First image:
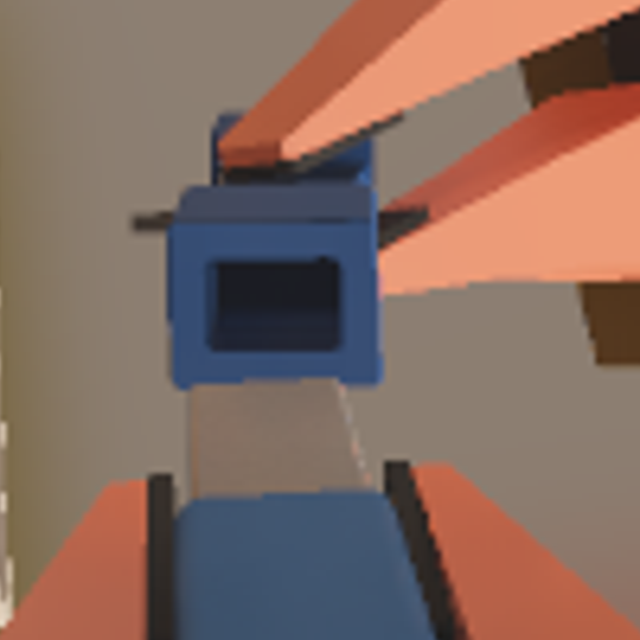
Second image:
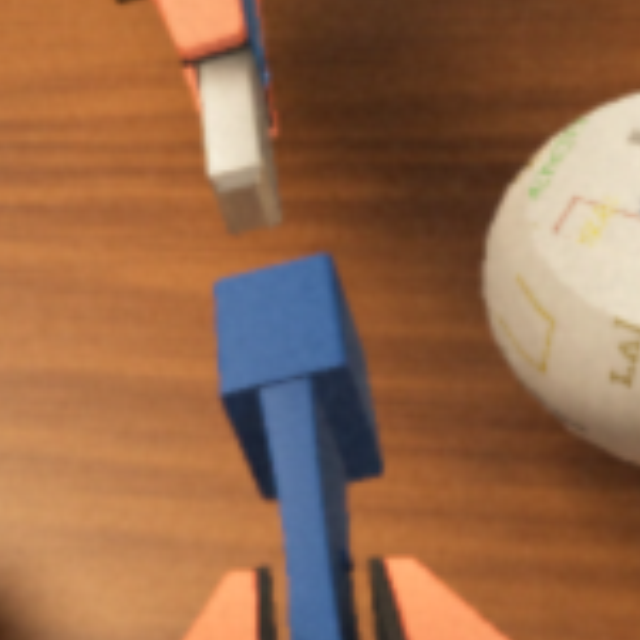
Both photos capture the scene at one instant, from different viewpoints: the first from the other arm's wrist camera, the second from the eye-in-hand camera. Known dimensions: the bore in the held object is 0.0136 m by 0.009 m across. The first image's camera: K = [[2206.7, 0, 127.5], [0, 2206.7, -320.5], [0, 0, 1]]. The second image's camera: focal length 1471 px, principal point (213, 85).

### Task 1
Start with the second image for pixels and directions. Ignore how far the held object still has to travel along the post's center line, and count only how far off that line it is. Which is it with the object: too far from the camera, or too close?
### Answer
Too close to the camera, 2.7 mm.
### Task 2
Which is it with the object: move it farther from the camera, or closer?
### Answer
Move it farther from the camera, 2.7 mm.
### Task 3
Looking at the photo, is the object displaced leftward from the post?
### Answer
No
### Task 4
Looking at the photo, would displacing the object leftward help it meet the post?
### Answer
Yes
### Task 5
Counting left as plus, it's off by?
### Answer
-4.2 mm
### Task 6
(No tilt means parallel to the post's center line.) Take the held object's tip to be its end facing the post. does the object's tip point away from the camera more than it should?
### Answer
yes
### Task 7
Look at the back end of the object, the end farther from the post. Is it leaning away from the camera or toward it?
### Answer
Toward it
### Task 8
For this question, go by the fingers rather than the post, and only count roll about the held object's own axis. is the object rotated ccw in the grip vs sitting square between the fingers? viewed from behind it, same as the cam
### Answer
yes
